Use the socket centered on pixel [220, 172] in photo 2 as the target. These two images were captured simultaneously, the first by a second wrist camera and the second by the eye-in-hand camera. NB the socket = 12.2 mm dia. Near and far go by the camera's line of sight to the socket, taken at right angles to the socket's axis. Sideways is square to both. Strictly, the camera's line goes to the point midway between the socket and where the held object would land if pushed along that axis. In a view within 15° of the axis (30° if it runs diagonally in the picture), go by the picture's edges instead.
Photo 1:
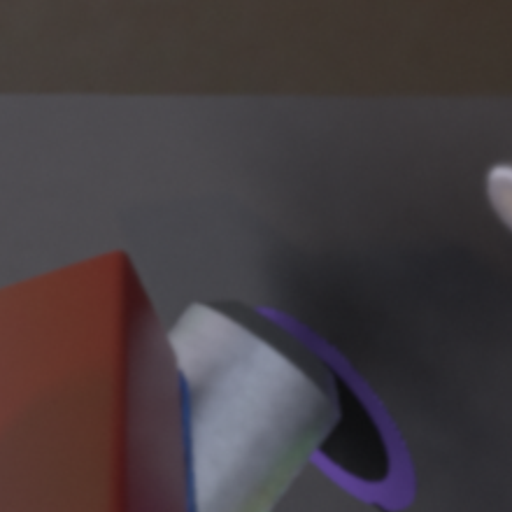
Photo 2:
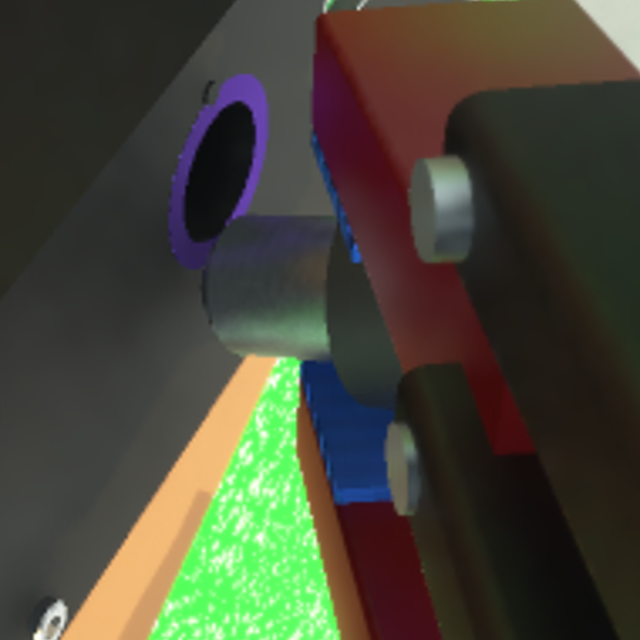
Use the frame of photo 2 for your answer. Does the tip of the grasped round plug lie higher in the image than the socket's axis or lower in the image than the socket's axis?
lower

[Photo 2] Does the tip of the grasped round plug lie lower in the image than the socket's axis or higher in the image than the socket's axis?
lower
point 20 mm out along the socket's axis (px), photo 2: (453, 244)

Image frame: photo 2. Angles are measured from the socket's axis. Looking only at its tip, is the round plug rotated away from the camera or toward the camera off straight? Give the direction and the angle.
Away from the camera, 11°

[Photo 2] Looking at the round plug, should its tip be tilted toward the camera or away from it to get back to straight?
toward
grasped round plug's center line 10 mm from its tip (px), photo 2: (335, 289)
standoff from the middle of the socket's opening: 2.3 mm

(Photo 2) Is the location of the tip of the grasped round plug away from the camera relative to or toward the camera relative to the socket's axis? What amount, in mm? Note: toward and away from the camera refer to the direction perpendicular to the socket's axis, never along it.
3.6 mm away

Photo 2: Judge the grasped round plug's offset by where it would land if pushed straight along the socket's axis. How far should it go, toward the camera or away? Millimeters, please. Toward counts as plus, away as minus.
+3.6 mm
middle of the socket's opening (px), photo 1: (324, 409)
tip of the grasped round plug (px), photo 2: (227, 283)
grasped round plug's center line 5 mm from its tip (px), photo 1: (233, 402)
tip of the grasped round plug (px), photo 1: (280, 340)
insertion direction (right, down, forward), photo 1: [0.76, -0.56, 0.35]
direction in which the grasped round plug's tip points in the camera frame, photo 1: [0.62, -0.77, 0.17]
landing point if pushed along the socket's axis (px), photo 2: (203, 275)

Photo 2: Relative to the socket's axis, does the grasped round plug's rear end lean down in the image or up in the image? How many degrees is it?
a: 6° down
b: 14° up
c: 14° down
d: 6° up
b

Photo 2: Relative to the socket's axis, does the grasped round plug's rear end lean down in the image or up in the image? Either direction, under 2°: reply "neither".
up
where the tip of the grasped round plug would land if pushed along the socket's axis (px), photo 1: (307, 318)
